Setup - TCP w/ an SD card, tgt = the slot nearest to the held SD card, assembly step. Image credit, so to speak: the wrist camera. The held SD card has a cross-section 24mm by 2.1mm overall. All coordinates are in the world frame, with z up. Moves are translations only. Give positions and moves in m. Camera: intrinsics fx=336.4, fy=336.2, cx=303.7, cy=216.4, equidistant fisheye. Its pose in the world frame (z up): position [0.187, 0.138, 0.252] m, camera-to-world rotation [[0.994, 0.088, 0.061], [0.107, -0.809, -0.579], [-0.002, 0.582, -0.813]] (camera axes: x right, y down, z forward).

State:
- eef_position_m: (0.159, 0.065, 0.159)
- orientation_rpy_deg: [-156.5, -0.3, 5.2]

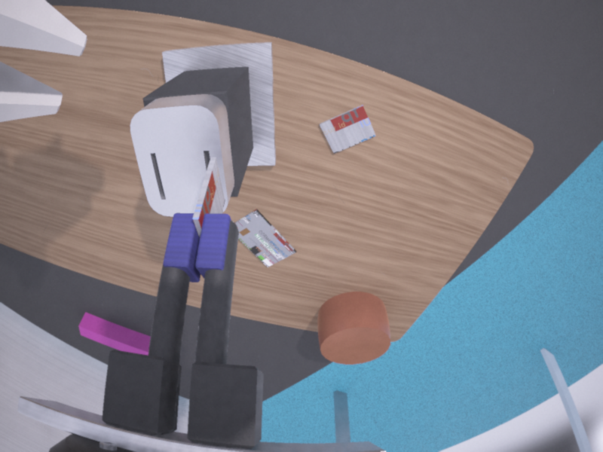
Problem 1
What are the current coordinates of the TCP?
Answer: (0.159, 0.065, 0.159)
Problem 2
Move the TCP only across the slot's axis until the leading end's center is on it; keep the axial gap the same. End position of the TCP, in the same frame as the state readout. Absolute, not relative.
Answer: (0.153, 0.061, 0.159)
